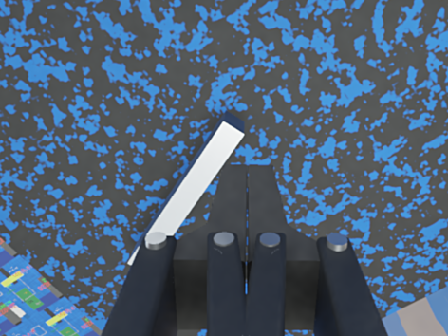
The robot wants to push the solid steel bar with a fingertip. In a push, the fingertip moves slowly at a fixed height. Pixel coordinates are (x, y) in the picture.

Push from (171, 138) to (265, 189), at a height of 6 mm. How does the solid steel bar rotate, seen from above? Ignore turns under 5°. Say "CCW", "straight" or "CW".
CW
